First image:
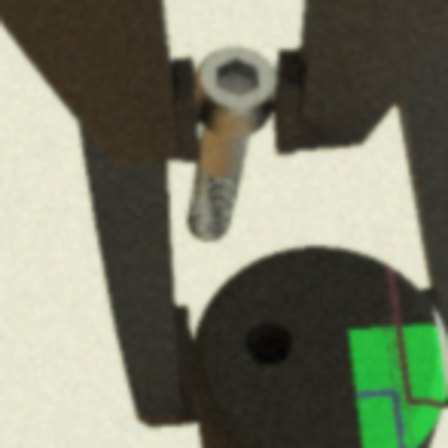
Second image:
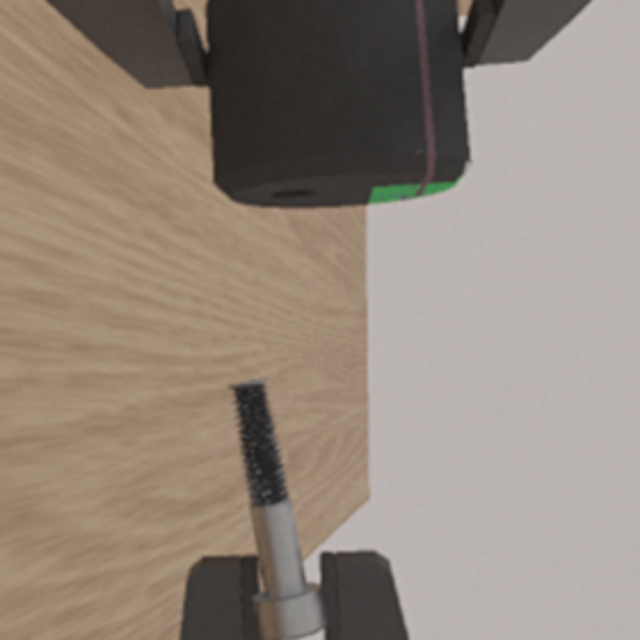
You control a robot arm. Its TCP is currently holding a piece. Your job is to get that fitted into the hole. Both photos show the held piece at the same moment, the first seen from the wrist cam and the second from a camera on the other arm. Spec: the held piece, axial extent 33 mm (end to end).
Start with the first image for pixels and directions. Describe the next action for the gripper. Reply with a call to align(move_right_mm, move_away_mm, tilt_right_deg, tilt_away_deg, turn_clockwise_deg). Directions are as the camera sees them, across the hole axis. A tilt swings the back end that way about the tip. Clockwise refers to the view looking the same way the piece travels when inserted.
align(7.9, -5.8, -8, -1, 0)
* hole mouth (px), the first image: (269,343)
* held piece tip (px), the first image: (208,224)
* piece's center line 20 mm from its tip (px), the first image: (224,142)
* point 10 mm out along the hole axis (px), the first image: (269,314)
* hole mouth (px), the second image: (292,193)
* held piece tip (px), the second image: (247,381)
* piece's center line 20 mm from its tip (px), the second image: (275,530)
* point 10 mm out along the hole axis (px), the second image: (297,262)
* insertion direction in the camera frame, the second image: [-0.05, -0.99, 0.15]
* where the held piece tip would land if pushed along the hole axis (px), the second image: (237,191)
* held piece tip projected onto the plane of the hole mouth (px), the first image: (214,309)

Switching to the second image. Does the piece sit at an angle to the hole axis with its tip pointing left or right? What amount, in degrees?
8 degrees left

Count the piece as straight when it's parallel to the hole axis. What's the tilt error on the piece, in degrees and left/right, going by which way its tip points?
8° left
